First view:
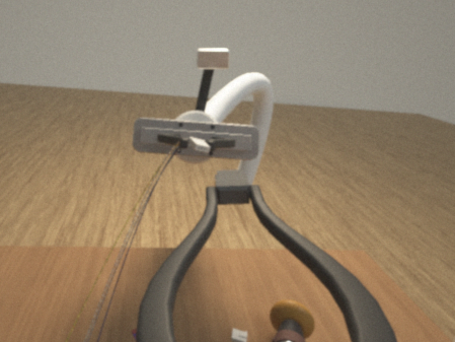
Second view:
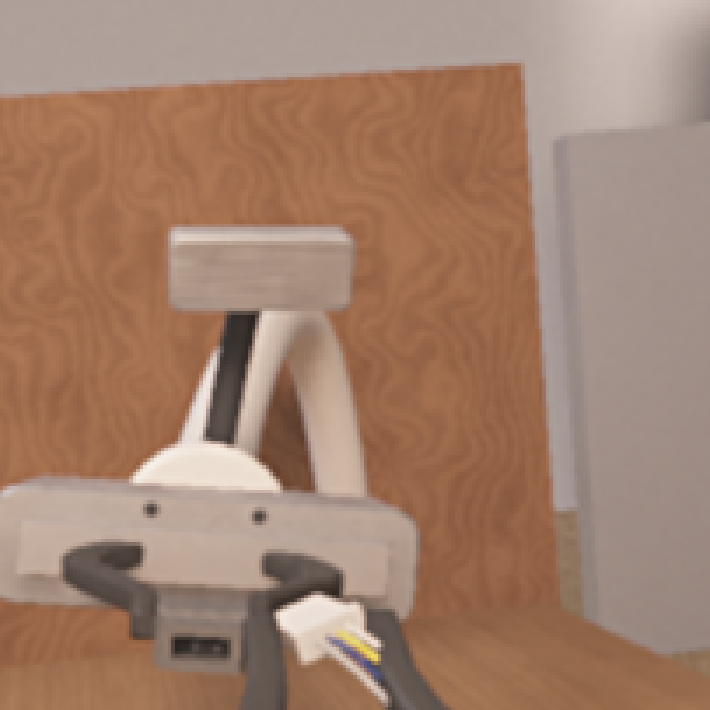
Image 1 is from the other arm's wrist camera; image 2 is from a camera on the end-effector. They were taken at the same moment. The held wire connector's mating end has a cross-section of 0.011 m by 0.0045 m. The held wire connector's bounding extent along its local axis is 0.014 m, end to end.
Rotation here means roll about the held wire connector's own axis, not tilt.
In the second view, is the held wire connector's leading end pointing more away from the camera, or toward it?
away

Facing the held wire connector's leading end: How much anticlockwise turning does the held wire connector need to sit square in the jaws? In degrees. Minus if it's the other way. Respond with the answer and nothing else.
15.8
